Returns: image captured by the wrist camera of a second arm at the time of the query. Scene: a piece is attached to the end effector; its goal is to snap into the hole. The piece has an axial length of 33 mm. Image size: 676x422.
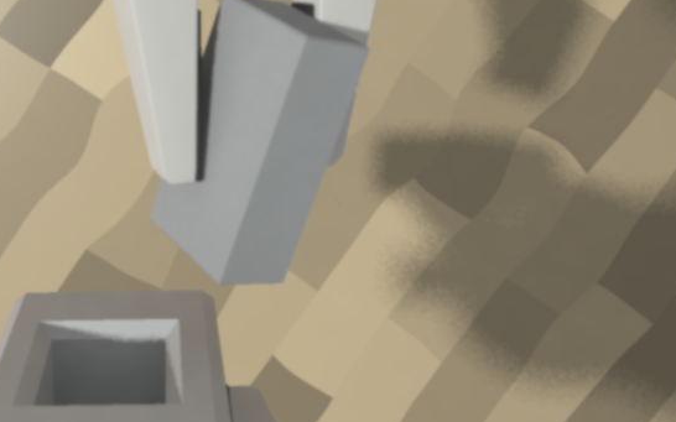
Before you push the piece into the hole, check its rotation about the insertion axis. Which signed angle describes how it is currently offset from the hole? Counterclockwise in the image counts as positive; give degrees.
+34°
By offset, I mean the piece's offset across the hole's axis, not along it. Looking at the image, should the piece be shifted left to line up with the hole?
Yes
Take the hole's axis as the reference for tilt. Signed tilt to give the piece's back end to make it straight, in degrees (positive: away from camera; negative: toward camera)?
+7°
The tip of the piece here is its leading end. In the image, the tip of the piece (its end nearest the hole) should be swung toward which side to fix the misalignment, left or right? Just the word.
right
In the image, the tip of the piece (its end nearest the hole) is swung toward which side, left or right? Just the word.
left
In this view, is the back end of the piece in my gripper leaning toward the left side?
No
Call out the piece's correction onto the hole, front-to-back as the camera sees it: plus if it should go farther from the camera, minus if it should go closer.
-2.5 mm
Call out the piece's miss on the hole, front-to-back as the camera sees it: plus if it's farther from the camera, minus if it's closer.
+2.5 mm
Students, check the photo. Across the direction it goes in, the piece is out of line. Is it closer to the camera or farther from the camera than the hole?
Farther
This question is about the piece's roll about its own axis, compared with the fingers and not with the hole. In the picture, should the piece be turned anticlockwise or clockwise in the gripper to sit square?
clockwise
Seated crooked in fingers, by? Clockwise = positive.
-11°
